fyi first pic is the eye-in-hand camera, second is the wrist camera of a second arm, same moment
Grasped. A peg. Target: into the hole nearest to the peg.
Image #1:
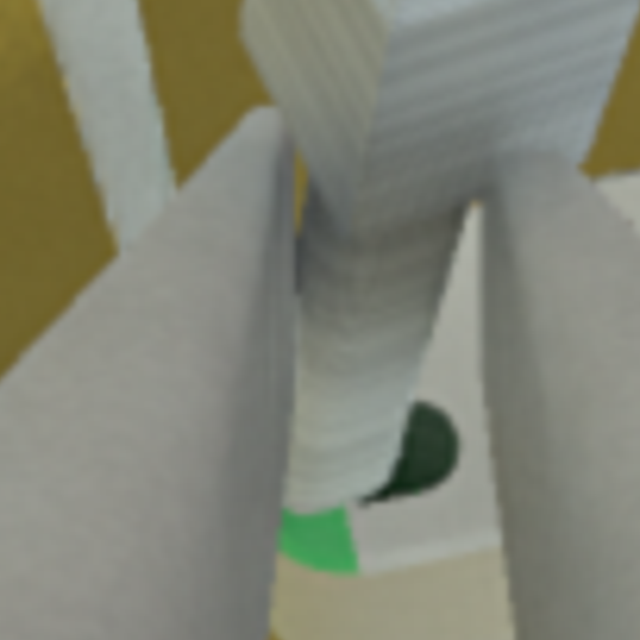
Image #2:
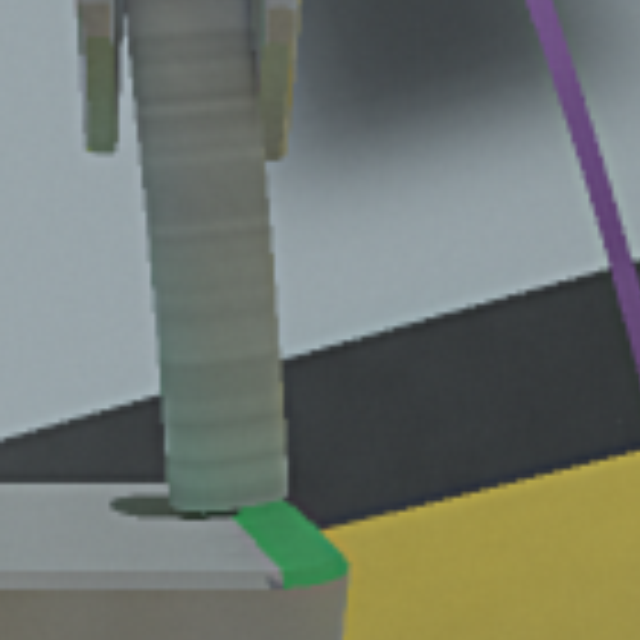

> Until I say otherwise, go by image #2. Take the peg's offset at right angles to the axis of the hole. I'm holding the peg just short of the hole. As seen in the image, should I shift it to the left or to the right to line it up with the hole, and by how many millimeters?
To the left, 4 mm
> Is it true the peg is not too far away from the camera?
No
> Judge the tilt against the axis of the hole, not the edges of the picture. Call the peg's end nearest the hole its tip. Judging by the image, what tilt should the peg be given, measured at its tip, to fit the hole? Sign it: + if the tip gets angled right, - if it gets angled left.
-7°
